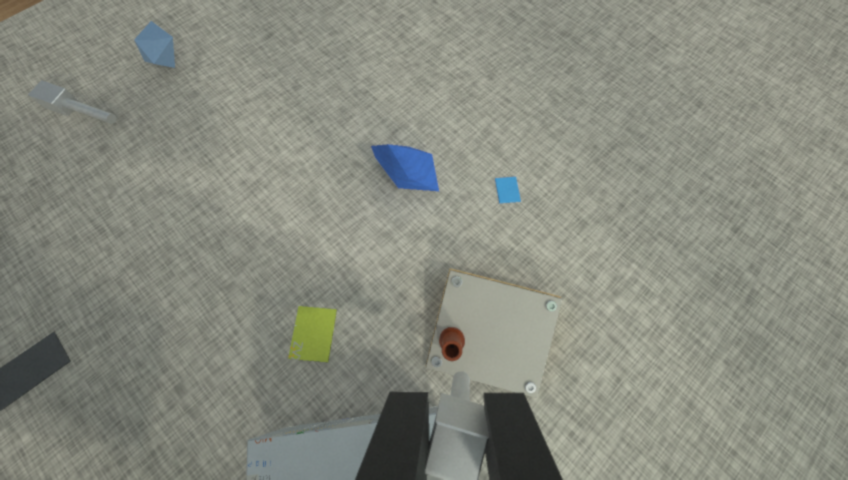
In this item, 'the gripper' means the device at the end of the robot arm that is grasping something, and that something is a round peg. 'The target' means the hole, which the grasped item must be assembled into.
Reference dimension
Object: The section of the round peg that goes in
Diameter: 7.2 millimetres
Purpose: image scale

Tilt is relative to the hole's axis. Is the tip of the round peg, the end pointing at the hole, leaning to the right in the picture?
Yes
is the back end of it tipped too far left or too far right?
left
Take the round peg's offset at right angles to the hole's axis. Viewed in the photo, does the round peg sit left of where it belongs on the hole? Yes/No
No
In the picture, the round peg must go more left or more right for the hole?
More left
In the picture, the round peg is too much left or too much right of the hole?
Too much right
